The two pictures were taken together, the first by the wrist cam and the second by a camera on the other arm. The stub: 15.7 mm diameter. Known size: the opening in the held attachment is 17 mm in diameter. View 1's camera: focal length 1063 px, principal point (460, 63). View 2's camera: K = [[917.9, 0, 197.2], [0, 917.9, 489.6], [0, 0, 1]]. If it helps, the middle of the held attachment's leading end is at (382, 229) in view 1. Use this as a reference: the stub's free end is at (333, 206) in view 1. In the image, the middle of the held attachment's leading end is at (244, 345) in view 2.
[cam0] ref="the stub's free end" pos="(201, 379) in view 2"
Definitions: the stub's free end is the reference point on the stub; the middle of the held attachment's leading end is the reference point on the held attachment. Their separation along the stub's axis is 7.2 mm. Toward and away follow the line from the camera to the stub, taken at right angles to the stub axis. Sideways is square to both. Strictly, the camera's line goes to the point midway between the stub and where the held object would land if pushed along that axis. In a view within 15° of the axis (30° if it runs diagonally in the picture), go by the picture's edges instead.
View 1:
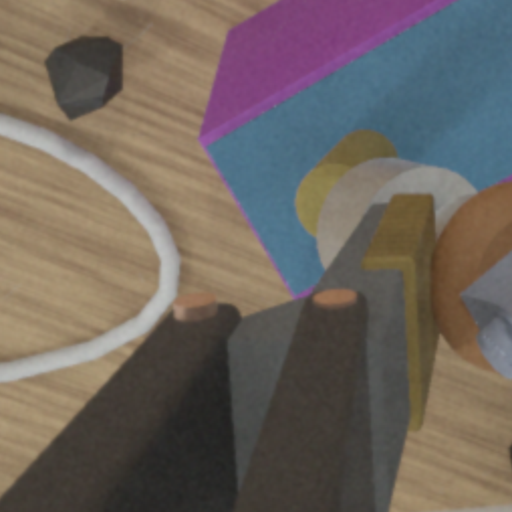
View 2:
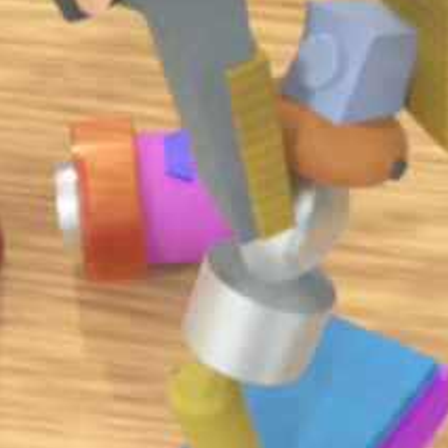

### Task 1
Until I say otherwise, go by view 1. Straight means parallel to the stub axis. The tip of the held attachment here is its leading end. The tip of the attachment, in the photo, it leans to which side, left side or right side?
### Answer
left
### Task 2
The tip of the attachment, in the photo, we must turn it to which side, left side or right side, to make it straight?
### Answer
right
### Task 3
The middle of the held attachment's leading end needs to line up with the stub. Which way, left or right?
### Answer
left
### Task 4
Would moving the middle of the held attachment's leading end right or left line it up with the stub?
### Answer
left
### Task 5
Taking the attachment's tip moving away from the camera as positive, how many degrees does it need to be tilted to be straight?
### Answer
-22°
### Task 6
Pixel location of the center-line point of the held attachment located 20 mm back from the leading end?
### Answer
(434, 247)
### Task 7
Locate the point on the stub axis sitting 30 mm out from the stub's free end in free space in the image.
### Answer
(302, 249)
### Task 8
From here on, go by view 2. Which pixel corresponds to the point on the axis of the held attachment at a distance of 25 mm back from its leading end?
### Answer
(287, 235)
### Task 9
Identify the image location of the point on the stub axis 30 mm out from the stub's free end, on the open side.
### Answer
(164, 277)
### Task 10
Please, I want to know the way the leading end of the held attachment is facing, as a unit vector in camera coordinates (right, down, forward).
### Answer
[-0.29, 0.71, 0.64]
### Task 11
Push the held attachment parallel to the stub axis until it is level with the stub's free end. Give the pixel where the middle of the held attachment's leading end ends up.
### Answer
(250, 368)
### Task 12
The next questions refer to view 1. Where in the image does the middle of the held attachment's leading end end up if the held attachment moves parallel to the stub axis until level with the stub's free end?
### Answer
(387, 219)
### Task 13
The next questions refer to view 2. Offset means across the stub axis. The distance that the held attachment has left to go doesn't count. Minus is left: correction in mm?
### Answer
-10.6 mm
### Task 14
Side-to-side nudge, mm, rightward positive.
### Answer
-10.6 mm
